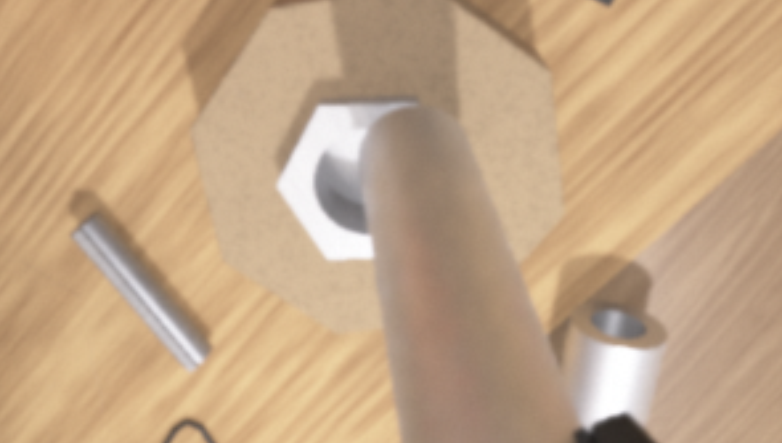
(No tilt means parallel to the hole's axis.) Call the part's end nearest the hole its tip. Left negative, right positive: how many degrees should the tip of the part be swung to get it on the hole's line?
7°
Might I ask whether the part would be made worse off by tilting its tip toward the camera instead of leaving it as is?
Yes
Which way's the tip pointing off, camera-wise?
Toward the camera.
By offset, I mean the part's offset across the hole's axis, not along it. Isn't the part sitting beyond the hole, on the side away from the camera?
No
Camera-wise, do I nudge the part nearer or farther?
farther
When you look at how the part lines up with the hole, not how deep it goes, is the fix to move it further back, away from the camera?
Yes
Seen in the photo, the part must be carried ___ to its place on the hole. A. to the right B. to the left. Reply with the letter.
B
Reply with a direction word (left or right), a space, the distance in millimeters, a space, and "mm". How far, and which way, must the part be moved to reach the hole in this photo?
left 10.7 mm
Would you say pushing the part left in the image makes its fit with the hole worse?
No
